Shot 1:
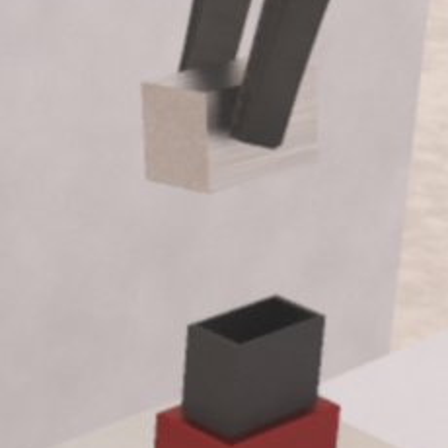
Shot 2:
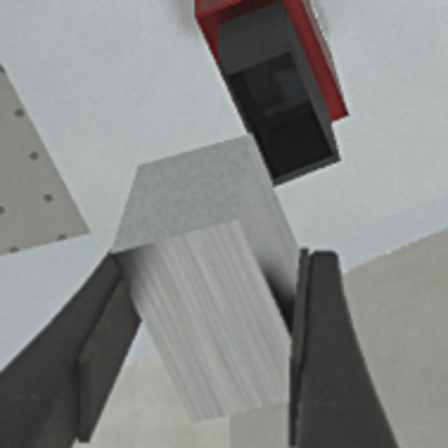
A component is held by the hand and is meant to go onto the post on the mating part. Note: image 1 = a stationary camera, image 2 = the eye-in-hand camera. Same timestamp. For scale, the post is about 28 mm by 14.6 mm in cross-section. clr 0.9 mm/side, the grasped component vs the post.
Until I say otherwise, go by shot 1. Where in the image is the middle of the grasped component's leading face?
(232, 171)

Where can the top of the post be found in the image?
(257, 320)

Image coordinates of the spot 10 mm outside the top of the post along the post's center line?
(261, 277)

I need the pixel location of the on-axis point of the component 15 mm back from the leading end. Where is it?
(230, 102)

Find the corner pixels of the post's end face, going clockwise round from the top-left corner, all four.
(187, 325), (276, 294), (325, 315), (237, 348)

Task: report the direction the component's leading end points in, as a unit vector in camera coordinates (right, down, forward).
[0.05, 0.96, 0.29]

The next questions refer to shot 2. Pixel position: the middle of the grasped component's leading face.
(230, 229)

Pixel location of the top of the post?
(281, 116)

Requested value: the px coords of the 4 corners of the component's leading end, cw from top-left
(138, 164), (251, 132), (317, 291), (210, 319)

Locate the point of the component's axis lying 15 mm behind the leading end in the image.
(219, 294)

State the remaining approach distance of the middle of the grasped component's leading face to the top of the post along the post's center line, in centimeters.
3.04 cm

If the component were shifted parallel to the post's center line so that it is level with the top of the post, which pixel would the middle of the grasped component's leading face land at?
(225, 134)

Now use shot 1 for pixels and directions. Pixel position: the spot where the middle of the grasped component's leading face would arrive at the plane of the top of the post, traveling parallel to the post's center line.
(221, 302)

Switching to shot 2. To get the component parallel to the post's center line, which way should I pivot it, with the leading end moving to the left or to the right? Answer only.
left

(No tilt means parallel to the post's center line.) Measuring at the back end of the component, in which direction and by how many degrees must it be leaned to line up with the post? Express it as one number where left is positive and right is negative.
-8°

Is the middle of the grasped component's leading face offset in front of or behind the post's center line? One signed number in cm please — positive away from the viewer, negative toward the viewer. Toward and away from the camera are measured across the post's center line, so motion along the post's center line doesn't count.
+0.24

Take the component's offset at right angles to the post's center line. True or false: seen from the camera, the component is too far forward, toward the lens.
False

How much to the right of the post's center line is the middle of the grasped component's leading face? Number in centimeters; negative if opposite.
-1.11

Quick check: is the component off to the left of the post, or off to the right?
It's off to the left.

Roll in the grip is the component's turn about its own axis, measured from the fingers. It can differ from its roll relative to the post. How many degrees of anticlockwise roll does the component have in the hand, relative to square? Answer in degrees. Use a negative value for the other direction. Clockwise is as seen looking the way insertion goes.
+19

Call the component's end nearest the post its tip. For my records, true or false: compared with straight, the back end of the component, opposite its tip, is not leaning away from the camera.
False

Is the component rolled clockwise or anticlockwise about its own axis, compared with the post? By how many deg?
clockwise, 2°

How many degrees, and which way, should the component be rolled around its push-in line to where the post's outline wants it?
2° counterclockwise.

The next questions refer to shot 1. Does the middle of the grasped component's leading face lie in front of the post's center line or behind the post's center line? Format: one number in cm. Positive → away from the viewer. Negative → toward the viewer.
+0.81

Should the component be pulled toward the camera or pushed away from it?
pulled

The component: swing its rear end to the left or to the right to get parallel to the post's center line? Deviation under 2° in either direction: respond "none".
right
